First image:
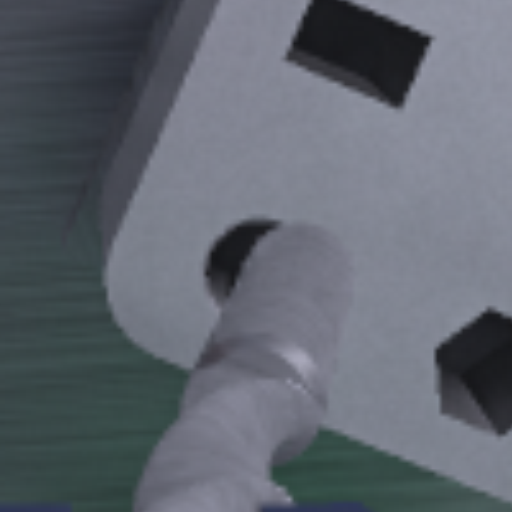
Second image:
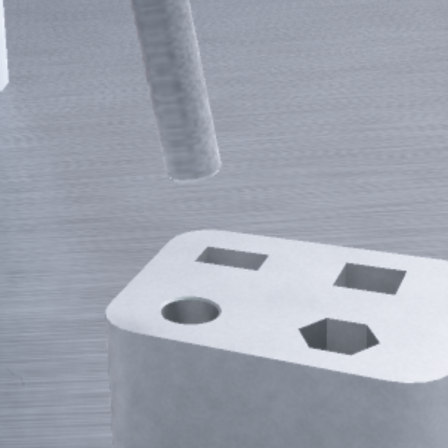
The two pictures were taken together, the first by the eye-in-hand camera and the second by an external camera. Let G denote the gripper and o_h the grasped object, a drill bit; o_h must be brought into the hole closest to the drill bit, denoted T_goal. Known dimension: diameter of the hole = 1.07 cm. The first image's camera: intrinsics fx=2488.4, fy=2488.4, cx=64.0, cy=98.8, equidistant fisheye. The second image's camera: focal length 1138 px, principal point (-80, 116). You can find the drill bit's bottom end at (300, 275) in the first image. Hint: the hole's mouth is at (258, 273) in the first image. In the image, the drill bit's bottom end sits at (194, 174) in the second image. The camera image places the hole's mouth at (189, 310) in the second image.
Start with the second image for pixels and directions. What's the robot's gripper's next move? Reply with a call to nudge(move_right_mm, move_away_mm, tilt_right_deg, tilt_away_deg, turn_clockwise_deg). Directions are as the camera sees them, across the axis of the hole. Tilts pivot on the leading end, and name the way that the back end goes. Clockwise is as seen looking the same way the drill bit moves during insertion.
nudge(-1.6, -4.8, 9, 0, 0)
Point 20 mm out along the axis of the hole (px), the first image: (274, 314)
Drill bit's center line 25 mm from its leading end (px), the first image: (280, 330)
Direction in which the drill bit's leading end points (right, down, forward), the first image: [0.16, -0.11, 0.98]
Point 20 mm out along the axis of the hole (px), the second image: (186, 211)
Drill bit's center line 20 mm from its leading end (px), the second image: (173, 72)
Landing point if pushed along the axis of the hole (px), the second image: (198, 298)
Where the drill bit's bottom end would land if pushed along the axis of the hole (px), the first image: (277, 228)
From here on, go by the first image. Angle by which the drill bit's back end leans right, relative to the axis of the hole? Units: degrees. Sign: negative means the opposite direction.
-9
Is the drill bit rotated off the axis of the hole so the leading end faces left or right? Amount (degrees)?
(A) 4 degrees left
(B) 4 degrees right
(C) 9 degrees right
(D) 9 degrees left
C
